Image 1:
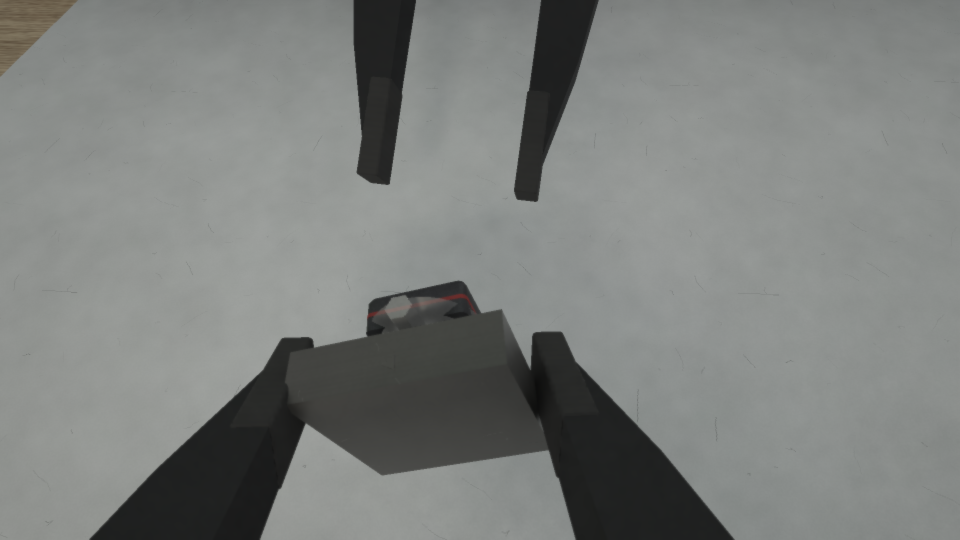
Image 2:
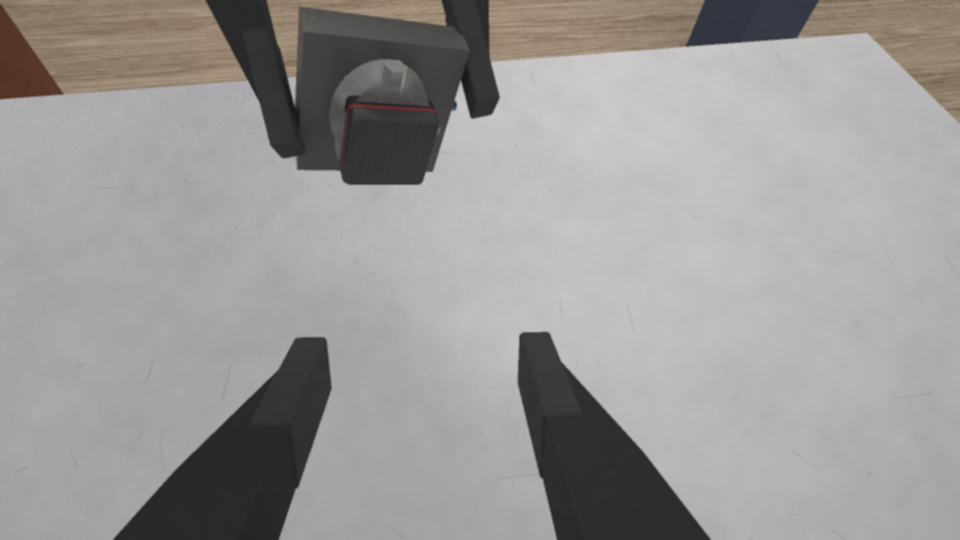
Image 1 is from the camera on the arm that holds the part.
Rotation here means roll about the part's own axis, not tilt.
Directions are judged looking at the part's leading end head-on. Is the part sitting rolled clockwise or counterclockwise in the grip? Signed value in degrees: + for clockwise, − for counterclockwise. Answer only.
+18.5
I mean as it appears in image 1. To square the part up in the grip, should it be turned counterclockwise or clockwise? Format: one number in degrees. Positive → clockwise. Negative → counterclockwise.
+18.5
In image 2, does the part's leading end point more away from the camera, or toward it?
toward
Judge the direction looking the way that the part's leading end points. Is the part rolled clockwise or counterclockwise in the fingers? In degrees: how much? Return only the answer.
counterclockwise, 18.5 degrees
